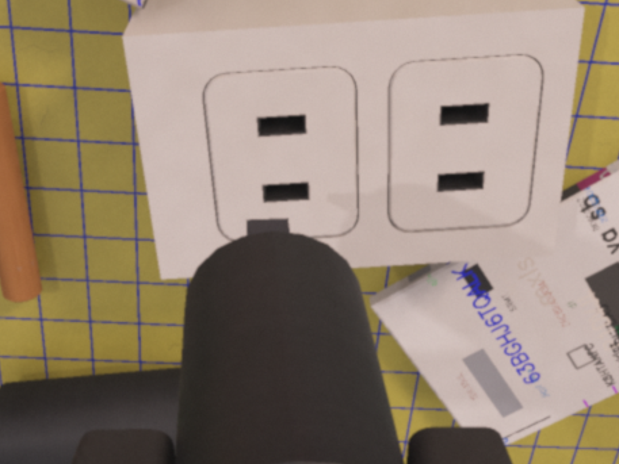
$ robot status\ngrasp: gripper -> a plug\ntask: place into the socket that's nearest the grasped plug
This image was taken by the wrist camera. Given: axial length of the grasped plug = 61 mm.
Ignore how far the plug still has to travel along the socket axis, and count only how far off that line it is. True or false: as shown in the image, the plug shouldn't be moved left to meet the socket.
True
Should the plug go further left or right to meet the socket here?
right
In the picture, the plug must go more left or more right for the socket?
More right
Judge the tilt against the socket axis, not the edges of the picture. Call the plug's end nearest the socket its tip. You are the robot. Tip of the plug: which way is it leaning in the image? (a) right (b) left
b
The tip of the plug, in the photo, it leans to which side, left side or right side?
left
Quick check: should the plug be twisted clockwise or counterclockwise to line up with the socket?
counterclockwise
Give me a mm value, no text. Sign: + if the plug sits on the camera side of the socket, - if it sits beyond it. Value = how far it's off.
-5.3
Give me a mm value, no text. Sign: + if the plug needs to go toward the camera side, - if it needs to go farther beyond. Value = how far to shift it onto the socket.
5.3
